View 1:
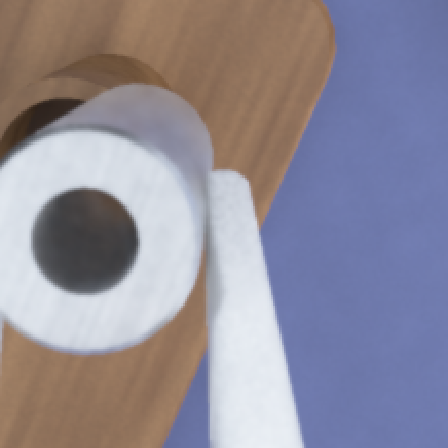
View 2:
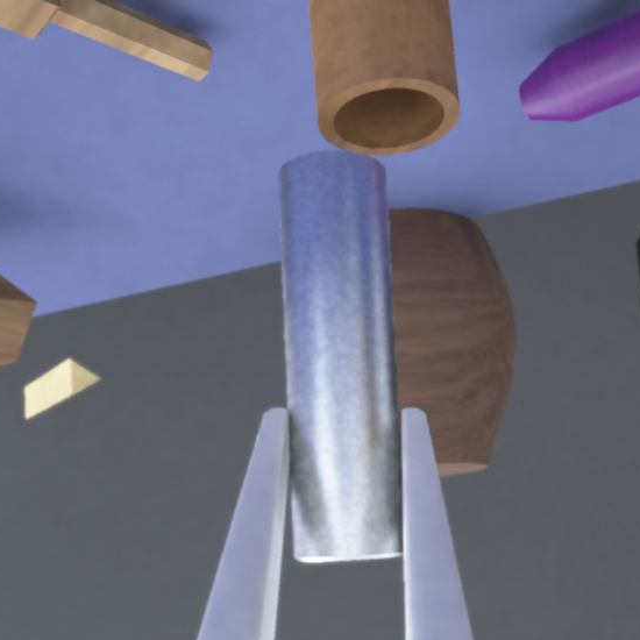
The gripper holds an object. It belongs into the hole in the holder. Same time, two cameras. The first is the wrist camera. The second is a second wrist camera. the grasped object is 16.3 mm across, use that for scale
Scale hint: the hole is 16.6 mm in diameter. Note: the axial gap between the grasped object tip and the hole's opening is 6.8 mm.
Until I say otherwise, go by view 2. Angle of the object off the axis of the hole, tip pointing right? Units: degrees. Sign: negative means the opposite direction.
2
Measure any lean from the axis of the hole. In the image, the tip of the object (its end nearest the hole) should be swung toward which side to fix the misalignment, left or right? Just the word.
left
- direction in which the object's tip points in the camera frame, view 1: [0.05, -0.16, 0.99]
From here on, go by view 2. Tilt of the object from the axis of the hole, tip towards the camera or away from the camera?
towards
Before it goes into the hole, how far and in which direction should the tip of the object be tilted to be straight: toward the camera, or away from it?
2° away from the camera
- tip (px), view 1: (138, 158)
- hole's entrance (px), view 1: (65, 170)
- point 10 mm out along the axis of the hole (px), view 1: (52, 183)
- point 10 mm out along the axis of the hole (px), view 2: (394, 183)
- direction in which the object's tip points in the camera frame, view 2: [-0.05, -0.99, 0.09]
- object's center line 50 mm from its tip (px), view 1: (94, 226)
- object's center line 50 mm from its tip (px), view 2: (348, 508)
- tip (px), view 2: (332, 175)
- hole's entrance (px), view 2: (388, 120)
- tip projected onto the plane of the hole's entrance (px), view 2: (328, 133)
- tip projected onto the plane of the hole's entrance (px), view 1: (144, 150)
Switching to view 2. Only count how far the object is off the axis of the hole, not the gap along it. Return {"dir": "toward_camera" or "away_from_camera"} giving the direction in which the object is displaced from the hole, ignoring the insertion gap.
{"dir": "away_from_camera"}
